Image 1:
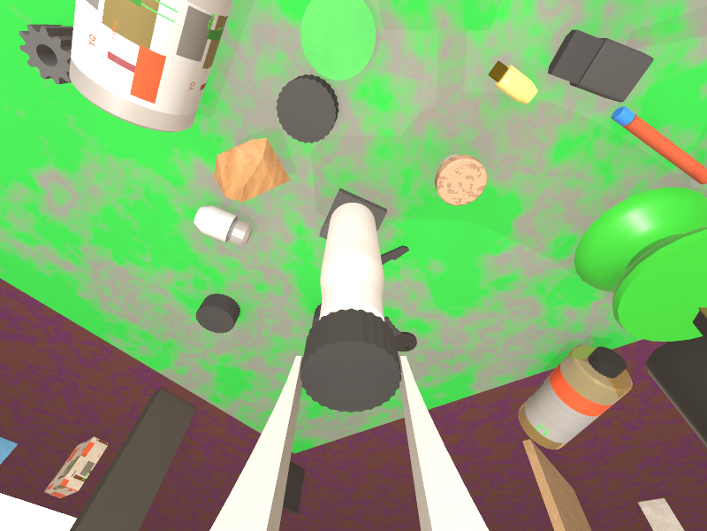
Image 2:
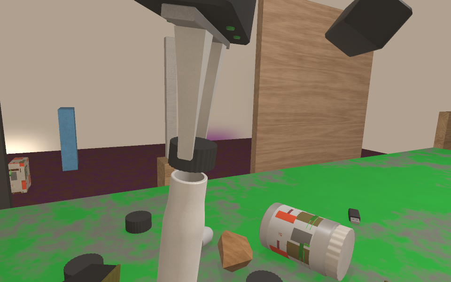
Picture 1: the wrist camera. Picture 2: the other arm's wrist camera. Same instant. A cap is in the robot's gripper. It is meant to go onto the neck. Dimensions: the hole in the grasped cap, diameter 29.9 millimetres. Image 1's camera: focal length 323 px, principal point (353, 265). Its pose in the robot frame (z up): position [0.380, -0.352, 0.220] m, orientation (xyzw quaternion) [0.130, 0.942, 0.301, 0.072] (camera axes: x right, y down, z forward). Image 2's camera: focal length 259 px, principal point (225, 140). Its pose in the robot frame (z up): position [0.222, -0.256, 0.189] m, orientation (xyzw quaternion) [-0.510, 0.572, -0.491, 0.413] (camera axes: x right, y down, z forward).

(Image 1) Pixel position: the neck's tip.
(351, 329)
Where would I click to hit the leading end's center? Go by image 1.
(351, 344)
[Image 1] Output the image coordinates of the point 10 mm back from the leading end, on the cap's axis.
(351, 364)
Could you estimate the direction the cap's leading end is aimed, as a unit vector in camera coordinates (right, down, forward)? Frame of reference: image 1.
[0.00, -0.48, 0.88]
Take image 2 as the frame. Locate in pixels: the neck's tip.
(189, 175)
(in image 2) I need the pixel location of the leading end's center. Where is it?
(191, 163)
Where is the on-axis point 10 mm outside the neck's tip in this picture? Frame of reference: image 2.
(190, 163)
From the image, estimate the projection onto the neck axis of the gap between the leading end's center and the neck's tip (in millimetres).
9.6
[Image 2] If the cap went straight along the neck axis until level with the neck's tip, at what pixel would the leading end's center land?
(190, 175)
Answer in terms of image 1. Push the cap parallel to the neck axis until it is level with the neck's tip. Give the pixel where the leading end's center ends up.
(351, 328)
